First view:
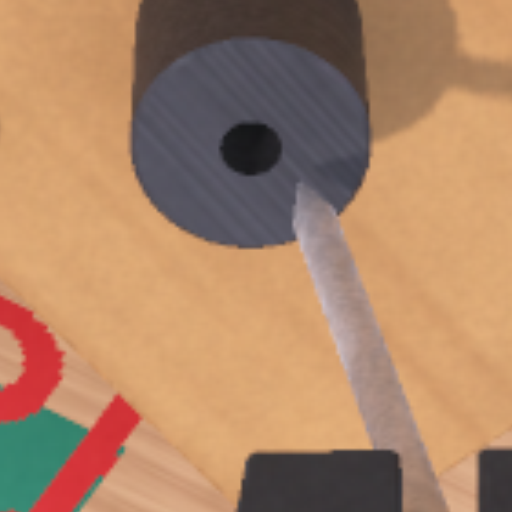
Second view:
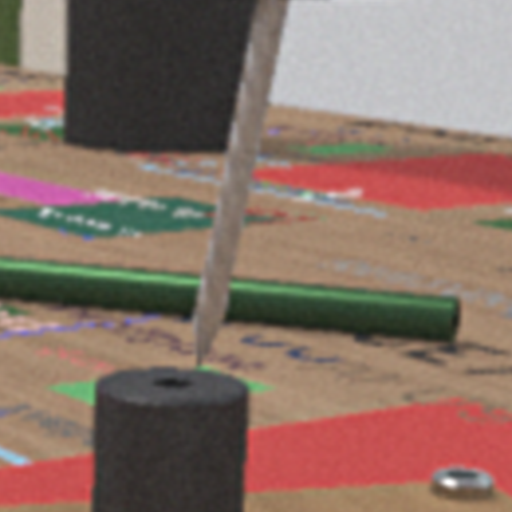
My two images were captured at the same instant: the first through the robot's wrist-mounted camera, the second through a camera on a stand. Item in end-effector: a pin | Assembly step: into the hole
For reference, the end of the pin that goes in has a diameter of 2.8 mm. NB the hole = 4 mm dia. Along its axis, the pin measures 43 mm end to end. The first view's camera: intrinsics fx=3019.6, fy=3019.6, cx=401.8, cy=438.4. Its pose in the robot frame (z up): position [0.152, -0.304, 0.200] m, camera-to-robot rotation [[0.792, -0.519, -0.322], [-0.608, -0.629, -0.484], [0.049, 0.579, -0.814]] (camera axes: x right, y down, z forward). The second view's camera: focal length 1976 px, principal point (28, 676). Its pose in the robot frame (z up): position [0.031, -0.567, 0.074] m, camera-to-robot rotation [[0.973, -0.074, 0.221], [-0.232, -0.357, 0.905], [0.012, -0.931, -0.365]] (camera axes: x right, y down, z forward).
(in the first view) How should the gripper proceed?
Swing the pin's tail end 10 deg left and 3 deg toward the camera, pivoting on its tip. Shift the pin 3 mm left and 1 mm toward the camera. Then guide it straight in.
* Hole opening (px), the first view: (251, 148)
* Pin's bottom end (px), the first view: (301, 184)
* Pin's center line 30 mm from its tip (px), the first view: (407, 471)
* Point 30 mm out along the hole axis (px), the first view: (255, 413)
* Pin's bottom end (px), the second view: (198, 365)
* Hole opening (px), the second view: (172, 383)
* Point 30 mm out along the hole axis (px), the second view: (184, 70)
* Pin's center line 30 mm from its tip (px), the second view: (262, 56)
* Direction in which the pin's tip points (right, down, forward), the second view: [-0.15, 0.87, 0.47]
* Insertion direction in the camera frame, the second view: [-0.01, 0.93, 0.36]
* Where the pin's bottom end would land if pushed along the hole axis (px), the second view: (197, 389)
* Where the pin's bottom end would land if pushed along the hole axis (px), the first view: (300, 165)
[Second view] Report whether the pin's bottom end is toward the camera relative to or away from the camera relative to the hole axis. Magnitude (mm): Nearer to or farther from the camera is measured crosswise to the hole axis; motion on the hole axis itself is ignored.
Toward, 2 mm
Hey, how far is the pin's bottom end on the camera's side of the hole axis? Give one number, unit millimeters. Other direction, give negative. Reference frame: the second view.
2
